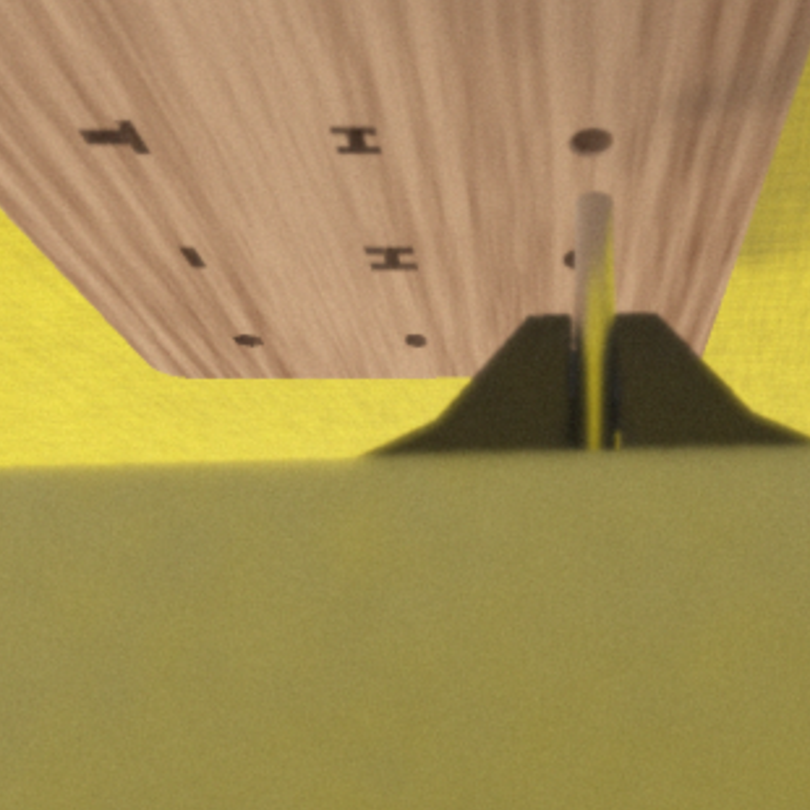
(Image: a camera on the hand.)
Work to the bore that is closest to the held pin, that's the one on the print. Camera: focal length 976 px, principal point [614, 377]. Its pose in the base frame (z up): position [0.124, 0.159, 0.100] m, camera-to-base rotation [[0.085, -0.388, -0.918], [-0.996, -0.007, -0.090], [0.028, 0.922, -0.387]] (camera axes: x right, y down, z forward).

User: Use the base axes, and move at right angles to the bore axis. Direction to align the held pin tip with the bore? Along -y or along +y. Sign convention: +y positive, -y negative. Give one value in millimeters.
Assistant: -0.3

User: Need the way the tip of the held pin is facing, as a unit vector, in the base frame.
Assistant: [-0.11, -0.03, -0.99]
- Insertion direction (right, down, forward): [-0.03, -0.92, 0.39]
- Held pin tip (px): [594, 203]
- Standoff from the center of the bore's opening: 11.6 mm
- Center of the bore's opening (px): [592, 143]

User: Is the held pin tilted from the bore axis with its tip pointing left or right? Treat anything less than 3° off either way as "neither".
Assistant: neither

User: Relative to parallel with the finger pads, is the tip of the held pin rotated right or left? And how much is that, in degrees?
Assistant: Right, 1.2°
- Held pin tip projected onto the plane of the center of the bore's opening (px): [592, 124]
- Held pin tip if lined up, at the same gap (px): [594, 220]
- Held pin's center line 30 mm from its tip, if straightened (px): [600, 439]

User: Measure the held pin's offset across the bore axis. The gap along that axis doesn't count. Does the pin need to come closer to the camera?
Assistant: No.

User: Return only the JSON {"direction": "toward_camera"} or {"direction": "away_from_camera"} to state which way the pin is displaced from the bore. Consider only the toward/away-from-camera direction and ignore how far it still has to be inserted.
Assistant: {"direction": "toward_camera"}
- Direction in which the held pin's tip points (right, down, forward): [-0.01, -0.87, 0.49]
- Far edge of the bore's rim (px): [593, 156]

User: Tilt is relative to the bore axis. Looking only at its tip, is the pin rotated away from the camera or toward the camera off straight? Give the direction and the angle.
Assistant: Away from the camera, 6.4°

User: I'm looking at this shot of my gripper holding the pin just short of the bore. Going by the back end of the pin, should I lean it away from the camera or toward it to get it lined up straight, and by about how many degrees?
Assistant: Away from the camera, 6.4°

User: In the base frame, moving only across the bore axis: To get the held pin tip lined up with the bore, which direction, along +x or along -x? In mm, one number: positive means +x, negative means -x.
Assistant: -3.8
